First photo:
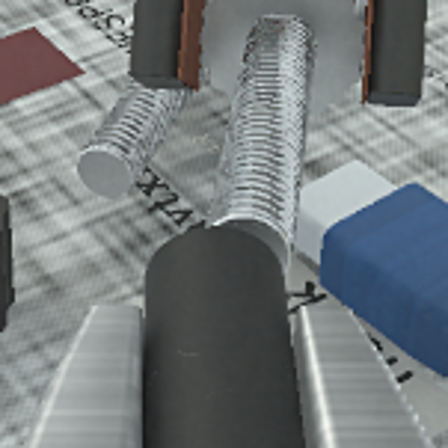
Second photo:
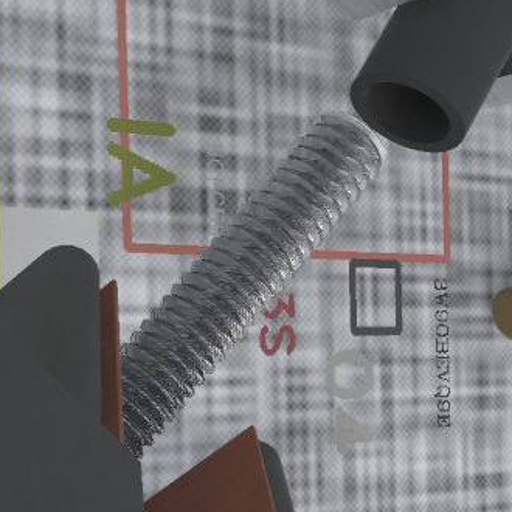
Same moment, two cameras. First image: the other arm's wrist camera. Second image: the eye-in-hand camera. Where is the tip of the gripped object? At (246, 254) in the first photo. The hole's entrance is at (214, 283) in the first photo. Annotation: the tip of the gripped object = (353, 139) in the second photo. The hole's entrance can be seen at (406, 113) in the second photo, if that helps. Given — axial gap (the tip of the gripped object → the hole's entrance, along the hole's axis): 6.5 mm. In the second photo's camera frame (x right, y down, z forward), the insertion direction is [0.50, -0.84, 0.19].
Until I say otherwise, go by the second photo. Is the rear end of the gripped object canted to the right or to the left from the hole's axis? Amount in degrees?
10 degrees left
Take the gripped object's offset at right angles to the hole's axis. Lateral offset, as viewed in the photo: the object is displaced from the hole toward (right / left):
Left
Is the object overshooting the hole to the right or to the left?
left
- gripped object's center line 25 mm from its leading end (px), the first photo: (265, 141)
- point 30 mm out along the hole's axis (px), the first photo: (204, 126)
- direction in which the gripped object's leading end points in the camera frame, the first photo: [-0.15, 0.36, -0.92]
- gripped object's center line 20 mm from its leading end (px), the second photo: (247, 264)
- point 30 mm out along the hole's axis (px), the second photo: (286, 326)
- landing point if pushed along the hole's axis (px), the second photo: (378, 95)
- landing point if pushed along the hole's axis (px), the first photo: (249, 293)
